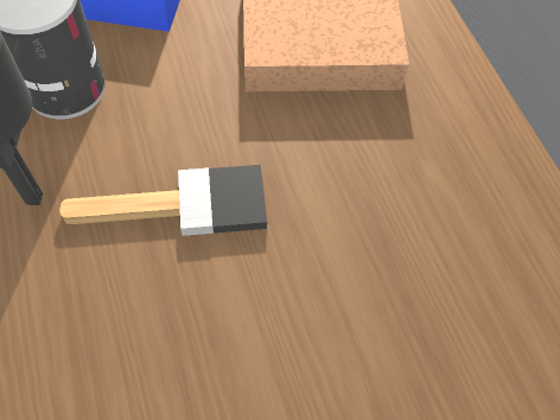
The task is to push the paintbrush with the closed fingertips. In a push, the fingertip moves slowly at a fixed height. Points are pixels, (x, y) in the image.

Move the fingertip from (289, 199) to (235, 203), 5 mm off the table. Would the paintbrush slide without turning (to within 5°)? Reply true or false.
true
